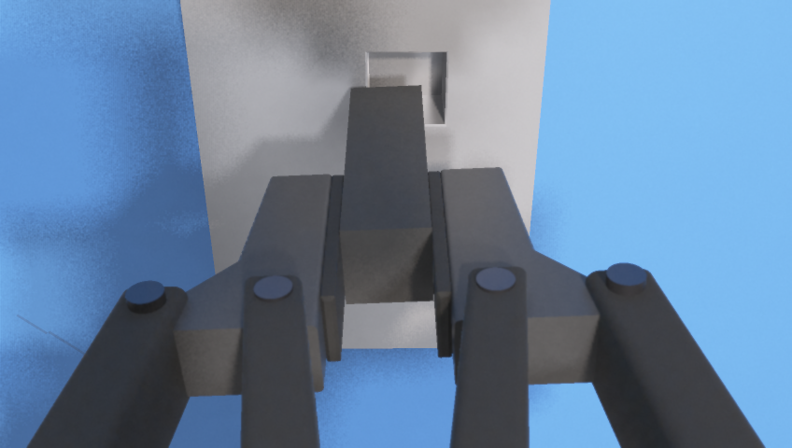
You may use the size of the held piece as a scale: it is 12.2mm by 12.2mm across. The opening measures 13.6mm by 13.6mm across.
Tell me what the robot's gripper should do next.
Turn the held piece 2.3° clockwise, as seen from its tail end. Move the held piece 3.4 mm right and 4.7 mm to the near side. Then slide it straight in.
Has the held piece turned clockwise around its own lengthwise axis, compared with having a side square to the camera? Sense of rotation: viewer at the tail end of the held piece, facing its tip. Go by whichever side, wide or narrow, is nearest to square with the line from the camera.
No
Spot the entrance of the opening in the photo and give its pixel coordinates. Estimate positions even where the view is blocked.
[406, 90]
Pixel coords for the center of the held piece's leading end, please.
[387, 118]
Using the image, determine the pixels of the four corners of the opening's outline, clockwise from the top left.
[367, 53], [447, 53], [444, 124], [368, 125]
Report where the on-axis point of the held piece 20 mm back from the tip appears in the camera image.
[387, 174]
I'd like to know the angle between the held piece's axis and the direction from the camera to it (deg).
26.2
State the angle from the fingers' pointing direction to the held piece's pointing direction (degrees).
0.0
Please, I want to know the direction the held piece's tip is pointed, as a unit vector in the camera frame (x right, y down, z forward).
[0.00, -0.54, 0.84]
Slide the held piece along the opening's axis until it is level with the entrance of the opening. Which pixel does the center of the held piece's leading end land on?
[387, 114]
